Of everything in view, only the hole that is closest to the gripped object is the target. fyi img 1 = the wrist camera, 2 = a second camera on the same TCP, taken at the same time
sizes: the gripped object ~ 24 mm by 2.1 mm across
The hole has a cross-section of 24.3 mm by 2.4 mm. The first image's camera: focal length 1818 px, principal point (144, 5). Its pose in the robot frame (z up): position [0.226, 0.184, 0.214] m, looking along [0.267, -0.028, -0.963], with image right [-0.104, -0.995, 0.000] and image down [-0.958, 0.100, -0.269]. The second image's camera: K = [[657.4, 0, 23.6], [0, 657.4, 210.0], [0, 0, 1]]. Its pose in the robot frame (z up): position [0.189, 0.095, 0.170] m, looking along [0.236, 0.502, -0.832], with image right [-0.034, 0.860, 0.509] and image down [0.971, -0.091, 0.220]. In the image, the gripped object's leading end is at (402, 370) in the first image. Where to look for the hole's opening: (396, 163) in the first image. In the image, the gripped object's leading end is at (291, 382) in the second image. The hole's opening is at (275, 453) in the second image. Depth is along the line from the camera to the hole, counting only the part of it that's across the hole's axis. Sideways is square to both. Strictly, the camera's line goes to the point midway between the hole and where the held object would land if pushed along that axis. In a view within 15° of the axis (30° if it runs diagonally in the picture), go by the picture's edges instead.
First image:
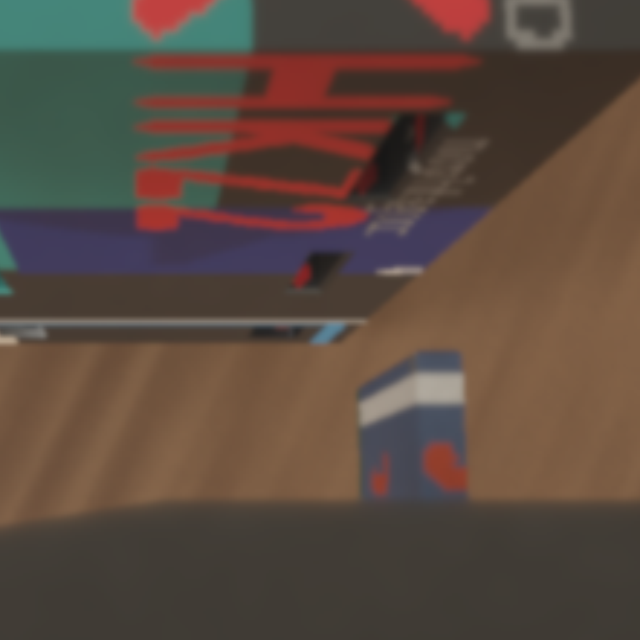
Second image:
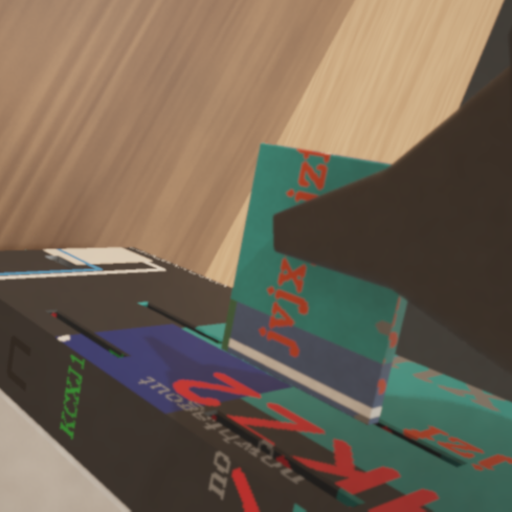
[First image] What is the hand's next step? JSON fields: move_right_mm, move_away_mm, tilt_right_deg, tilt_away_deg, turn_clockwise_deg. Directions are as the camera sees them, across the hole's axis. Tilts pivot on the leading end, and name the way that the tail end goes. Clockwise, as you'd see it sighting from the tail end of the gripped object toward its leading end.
{"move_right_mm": 0.1, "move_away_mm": 0.0, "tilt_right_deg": 0, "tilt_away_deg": 0, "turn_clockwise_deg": 0}
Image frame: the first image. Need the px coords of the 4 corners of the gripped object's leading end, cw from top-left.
(356, 386), (415, 349), (461, 349), (392, 386)
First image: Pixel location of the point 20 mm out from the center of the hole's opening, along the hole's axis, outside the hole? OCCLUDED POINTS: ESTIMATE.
(410, 555)
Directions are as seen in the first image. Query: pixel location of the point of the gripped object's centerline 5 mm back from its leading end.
(406, 470)
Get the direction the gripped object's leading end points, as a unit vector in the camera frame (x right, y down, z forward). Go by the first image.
[0.00, -0.96, 0.27]
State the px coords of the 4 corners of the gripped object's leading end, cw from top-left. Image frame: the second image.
(220, 349), (230, 347), (377, 423), (368, 426)
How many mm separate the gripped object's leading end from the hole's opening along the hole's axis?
11 mm
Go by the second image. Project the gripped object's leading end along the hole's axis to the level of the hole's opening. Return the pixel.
(276, 453)
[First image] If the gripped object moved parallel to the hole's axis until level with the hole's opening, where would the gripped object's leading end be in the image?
(394, 163)
